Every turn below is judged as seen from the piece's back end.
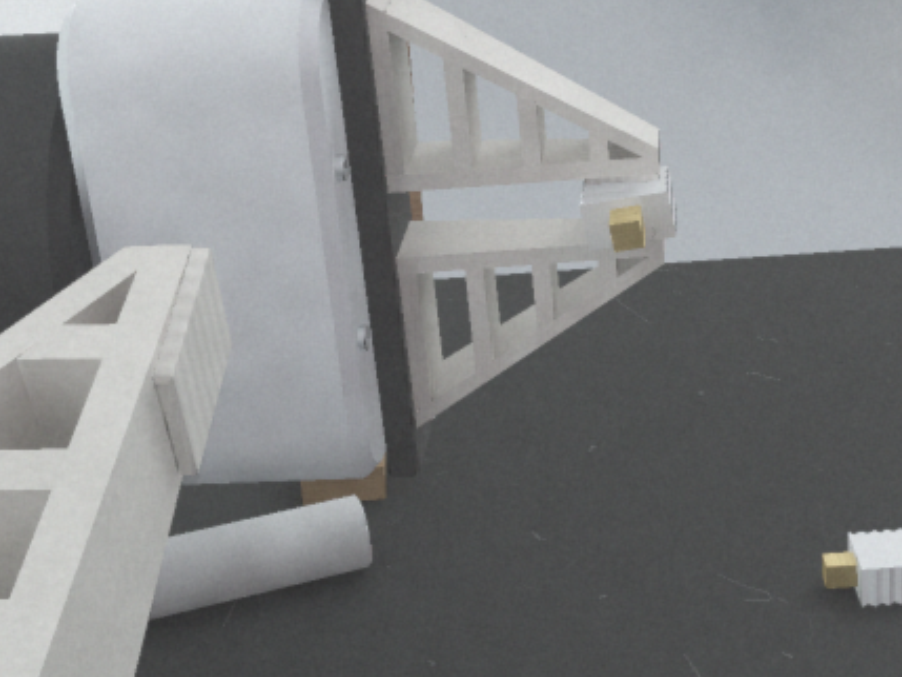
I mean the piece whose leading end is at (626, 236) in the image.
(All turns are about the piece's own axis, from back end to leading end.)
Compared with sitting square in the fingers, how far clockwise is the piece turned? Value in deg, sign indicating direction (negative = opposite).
+7
